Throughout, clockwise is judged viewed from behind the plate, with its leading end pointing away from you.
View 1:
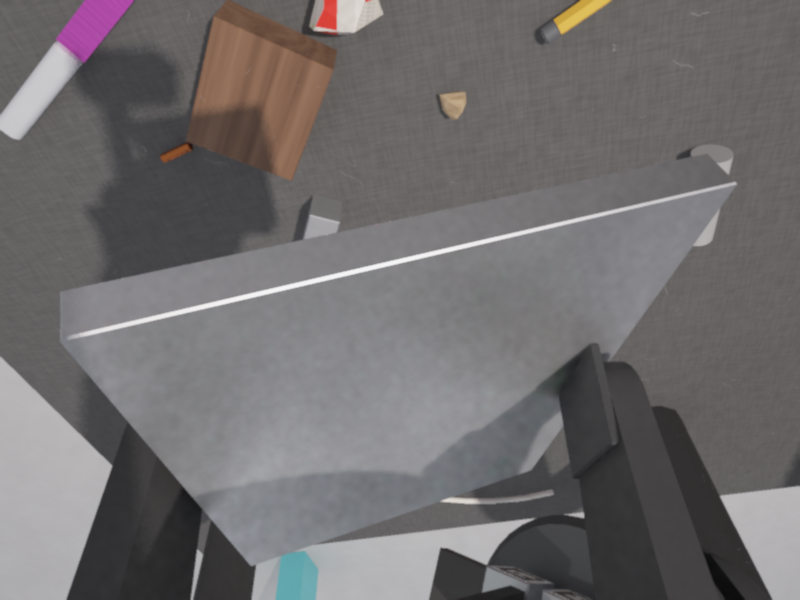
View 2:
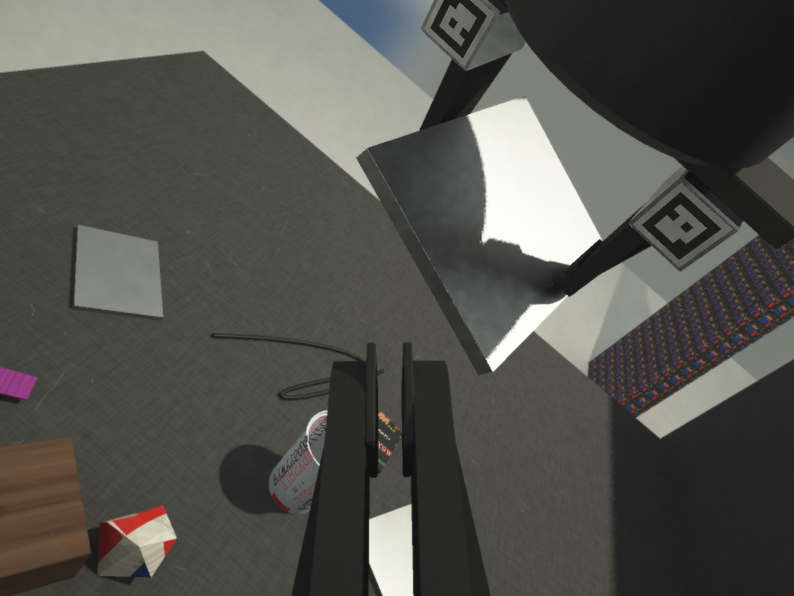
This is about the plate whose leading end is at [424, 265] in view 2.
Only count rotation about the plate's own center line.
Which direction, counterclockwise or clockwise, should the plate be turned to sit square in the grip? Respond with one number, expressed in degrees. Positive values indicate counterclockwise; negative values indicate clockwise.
-18
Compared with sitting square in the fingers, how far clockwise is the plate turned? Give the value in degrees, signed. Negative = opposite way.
-18
